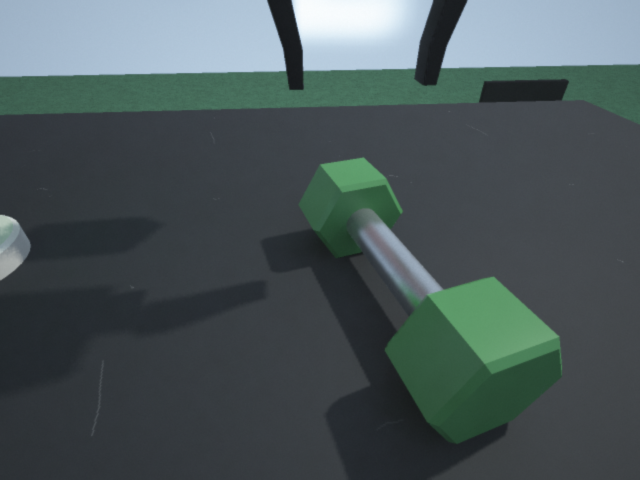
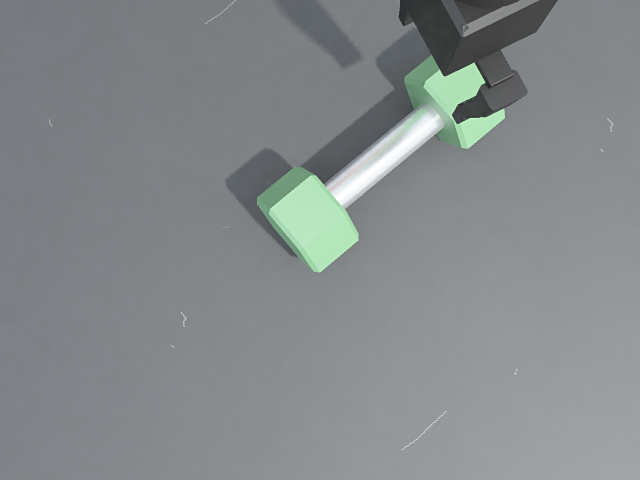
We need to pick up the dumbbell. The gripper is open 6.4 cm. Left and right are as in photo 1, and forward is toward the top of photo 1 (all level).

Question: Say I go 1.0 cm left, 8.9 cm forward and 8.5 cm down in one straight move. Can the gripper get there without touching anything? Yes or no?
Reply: Yes
